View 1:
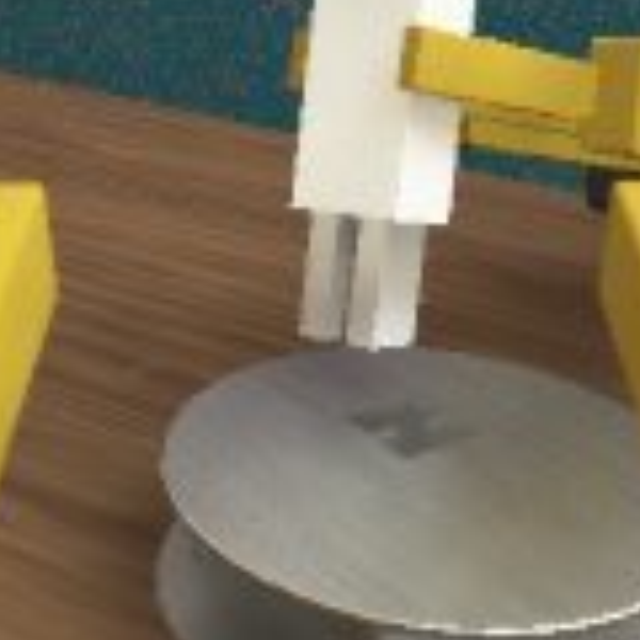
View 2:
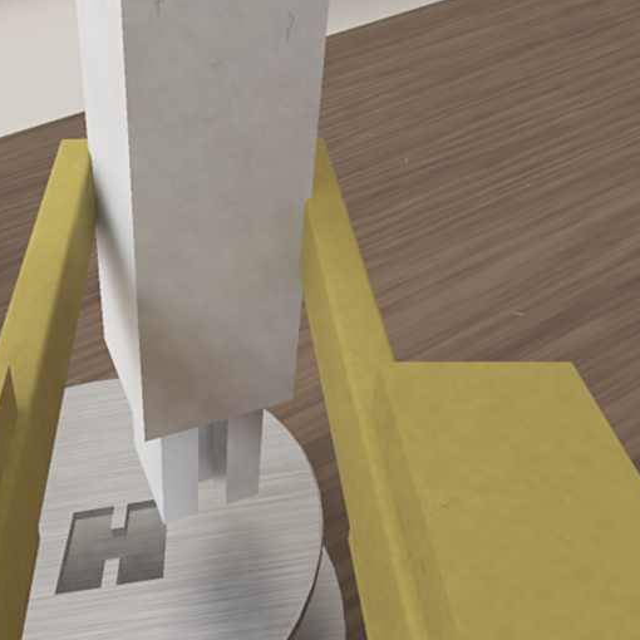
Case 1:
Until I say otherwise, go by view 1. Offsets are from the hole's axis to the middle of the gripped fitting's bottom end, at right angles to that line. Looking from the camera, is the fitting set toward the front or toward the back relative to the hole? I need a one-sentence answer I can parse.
It is set toward the back.

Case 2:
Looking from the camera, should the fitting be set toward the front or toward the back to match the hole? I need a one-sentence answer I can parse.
It should be set toward the front.

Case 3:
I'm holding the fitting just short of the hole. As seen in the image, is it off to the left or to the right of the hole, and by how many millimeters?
To the left, 11.6 mm

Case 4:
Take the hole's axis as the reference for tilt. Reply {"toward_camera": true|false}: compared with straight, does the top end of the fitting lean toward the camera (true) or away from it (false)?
{"toward_camera": false}

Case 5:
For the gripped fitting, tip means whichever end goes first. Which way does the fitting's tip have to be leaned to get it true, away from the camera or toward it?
Away

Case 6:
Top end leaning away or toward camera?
away
